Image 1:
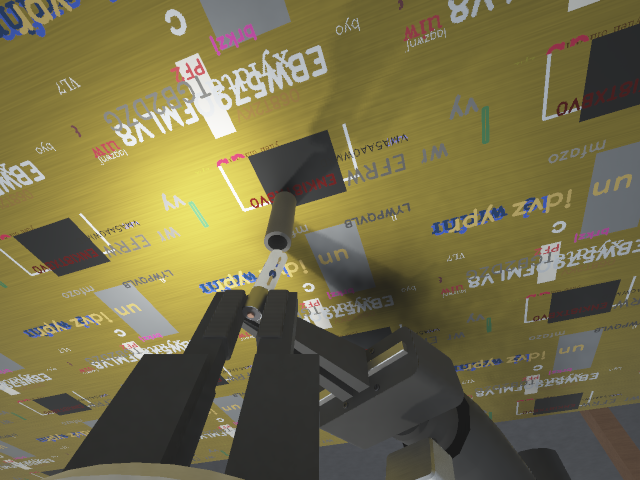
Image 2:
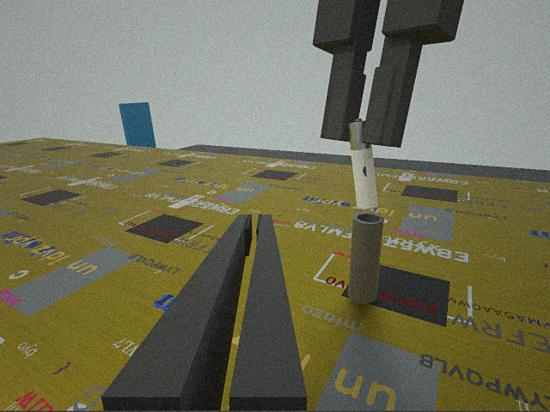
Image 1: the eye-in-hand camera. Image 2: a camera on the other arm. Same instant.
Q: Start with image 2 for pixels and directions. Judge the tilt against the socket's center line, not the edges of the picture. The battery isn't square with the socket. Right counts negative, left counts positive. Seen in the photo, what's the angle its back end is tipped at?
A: 10°
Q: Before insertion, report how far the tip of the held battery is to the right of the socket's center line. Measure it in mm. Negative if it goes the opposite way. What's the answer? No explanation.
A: -0.8
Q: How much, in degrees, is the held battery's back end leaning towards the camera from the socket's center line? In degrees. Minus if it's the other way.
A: -6
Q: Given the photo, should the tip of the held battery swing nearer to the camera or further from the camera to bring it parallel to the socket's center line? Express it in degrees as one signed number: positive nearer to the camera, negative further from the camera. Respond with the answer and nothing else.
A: -6
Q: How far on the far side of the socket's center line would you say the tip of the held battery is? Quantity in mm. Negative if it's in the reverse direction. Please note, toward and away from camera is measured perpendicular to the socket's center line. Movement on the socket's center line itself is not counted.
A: -4.1
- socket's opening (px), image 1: (277, 242)
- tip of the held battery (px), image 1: (279, 255)
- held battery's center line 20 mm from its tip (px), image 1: (267, 279)
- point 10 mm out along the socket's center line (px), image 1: (275, 253)
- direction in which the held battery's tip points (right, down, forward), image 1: [0.20, -0.59, 0.78]
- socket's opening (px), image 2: (368, 217)
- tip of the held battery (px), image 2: (367, 206)
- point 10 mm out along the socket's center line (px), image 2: (369, 200)
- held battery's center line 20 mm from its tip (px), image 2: (363, 169)
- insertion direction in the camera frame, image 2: [0.03, 0.94, 0.35]
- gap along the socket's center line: 7.9 mm
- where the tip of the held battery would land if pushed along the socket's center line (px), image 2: (366, 220)
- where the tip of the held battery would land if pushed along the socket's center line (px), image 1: (280, 247)
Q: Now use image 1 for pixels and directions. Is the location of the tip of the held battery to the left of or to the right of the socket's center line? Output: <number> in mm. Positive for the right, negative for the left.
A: 2.2
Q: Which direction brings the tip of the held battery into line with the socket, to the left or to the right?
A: left
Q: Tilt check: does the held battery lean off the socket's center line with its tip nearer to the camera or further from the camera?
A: nearer
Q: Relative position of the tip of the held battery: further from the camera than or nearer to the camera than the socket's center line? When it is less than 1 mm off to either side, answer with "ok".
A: further
